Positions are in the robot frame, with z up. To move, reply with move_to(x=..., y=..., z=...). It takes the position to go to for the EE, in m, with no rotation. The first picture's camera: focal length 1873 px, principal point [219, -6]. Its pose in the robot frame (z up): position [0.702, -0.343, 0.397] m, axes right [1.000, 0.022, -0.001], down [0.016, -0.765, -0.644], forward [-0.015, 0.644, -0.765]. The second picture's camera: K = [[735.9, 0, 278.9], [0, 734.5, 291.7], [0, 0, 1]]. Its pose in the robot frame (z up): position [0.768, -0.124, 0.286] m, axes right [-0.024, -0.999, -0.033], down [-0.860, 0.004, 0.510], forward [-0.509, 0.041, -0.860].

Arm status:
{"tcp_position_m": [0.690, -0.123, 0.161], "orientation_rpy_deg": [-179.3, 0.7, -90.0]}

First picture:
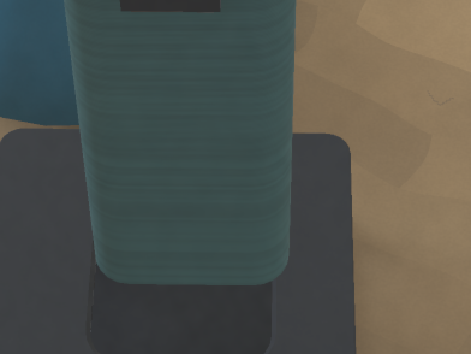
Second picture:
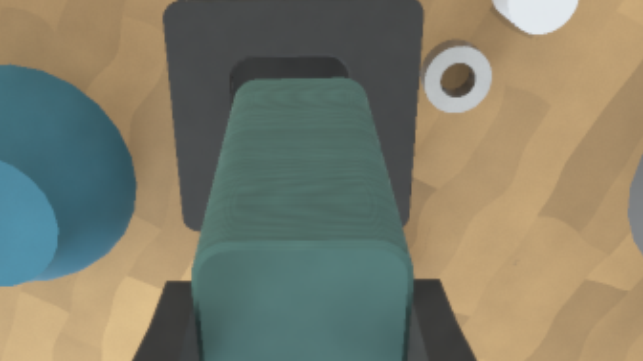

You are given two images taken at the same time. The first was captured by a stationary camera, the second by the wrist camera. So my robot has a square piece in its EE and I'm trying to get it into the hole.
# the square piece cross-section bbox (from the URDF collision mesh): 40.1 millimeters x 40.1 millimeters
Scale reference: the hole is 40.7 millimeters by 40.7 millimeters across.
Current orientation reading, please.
[-179.3, 0.7, -90.0]
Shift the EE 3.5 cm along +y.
move_to(x=0.690, y=-0.088, z=0.161)
